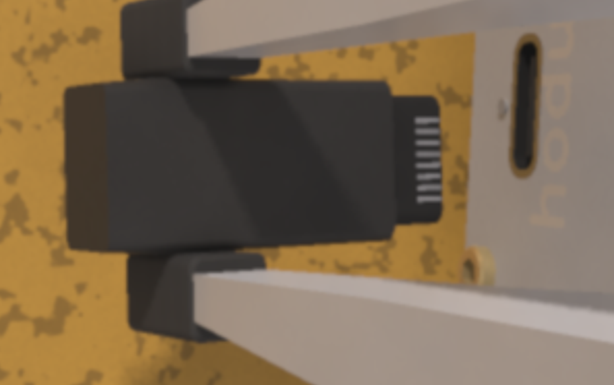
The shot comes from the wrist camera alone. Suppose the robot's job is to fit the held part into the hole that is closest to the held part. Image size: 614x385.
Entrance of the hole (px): (525, 105)
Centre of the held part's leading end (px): (430, 159)
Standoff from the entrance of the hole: 12.8 mm
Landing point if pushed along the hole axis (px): (527, 164)
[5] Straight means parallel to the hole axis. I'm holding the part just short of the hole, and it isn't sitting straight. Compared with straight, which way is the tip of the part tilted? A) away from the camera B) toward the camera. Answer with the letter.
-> A
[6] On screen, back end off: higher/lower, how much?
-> Lower, 2.9°
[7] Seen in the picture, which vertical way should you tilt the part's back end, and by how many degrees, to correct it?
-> Up, 2.9°
